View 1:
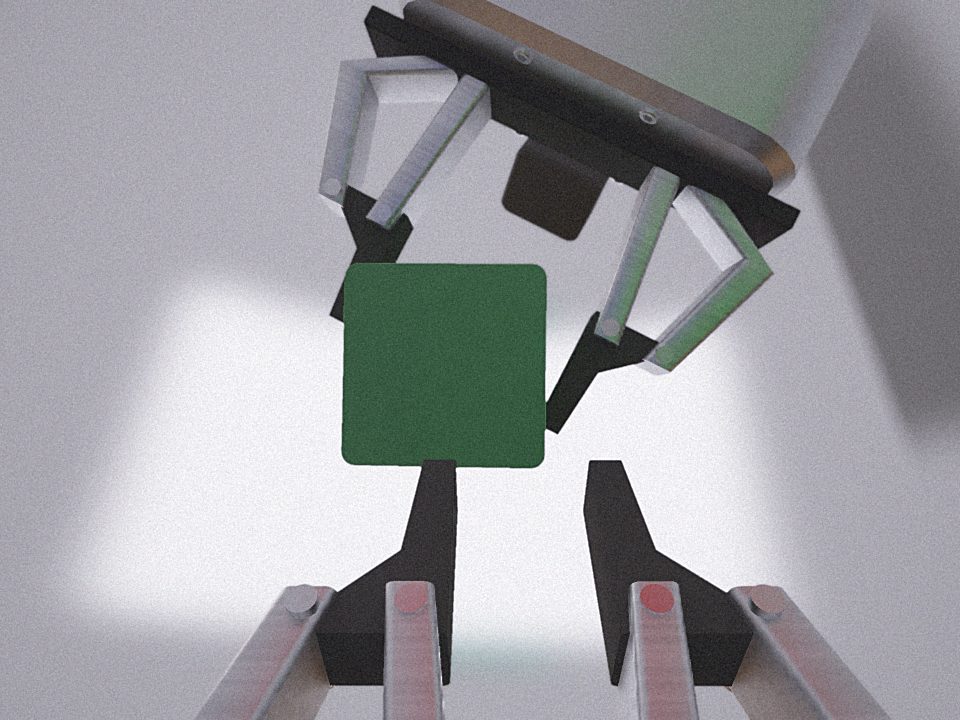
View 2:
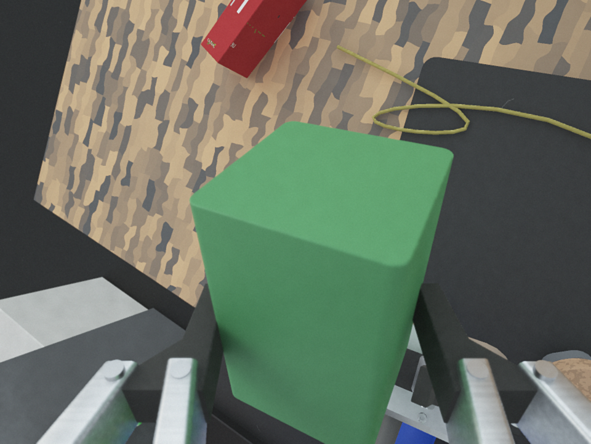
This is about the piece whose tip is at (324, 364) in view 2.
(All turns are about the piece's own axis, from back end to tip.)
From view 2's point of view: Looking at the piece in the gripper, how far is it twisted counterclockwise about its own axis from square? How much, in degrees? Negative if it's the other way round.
-27

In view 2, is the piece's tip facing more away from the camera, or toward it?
away
